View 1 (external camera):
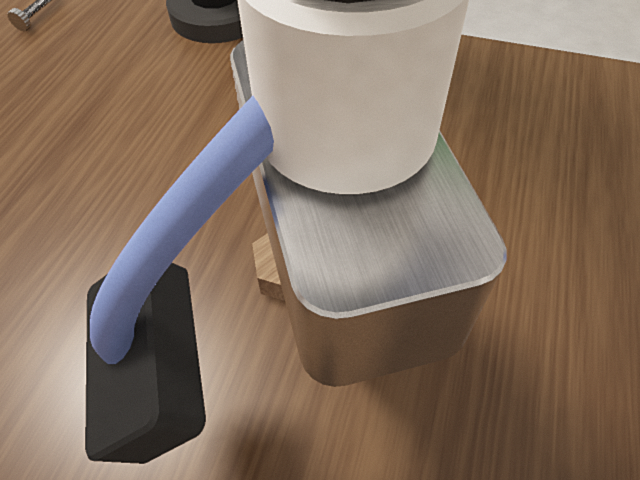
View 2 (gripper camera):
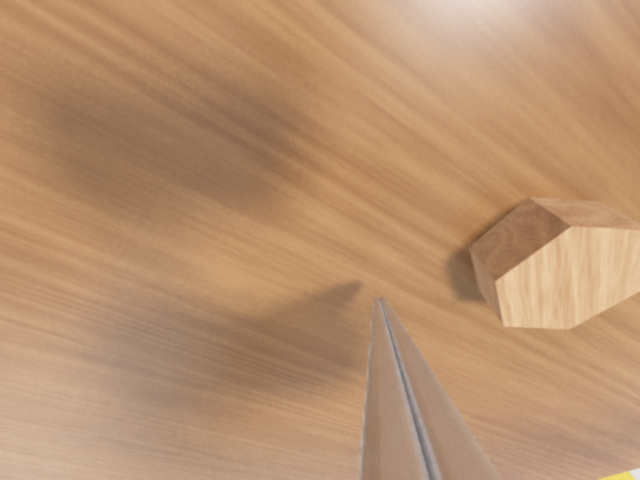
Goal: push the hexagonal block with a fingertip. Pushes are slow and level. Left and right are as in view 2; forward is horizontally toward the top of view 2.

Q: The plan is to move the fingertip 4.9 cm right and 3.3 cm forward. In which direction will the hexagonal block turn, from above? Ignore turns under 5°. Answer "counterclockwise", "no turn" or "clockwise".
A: clockwise
